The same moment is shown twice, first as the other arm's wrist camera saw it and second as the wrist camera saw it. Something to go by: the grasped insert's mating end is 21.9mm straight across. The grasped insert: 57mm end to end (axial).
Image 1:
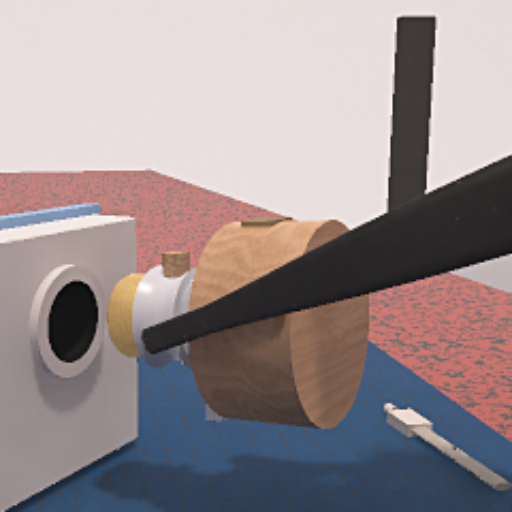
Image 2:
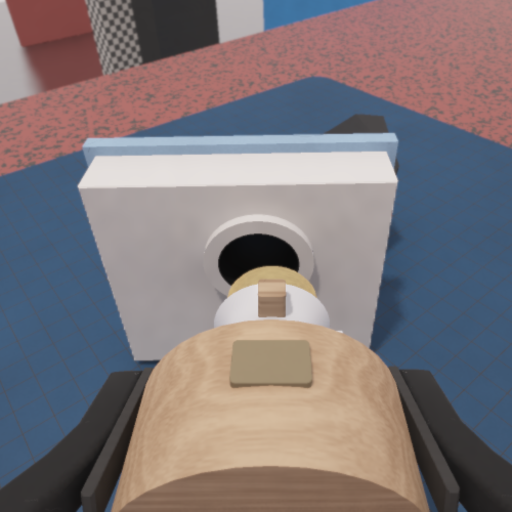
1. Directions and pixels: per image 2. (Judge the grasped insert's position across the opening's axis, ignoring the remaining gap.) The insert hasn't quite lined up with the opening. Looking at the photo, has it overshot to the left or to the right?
It has overshot to the right.
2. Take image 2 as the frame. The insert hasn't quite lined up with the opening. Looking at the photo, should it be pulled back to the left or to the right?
It should be pulled back to the left.
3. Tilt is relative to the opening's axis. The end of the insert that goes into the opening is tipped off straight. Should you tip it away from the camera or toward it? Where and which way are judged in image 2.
toward
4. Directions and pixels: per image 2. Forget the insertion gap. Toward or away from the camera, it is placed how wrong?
Too much toward the camera
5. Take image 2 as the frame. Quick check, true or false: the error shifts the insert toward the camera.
True
